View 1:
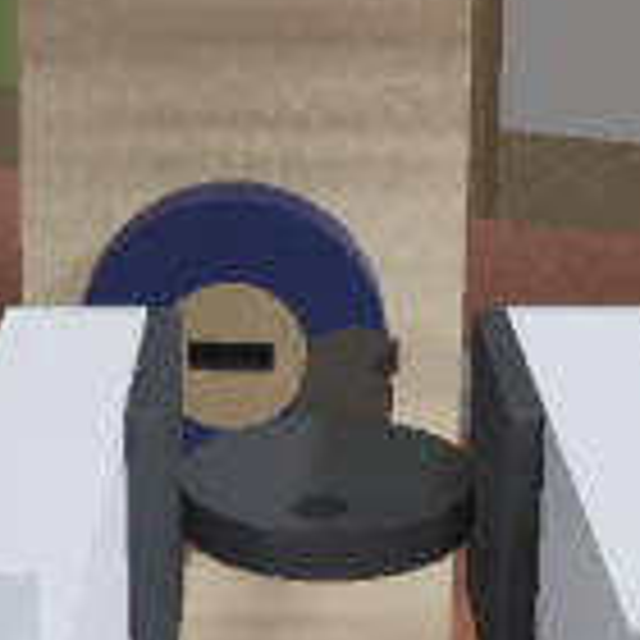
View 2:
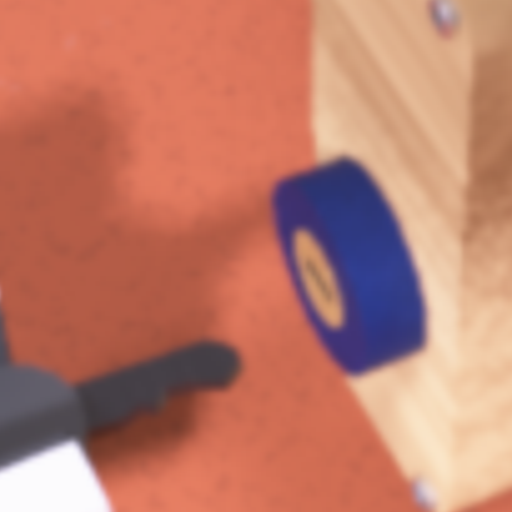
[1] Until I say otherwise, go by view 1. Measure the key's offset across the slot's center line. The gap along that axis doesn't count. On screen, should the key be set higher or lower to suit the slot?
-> lower

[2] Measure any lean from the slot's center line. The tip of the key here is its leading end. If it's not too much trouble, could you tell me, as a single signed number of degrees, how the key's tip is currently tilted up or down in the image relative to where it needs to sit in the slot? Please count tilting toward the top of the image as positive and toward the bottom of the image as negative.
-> +4°

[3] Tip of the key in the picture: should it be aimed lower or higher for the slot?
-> lower

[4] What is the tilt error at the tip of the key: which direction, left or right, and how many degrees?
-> Right, 6°

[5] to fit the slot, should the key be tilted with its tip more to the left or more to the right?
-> left

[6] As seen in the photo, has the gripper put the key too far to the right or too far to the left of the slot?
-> It has put it too far to the right.

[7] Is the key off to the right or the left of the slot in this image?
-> The right
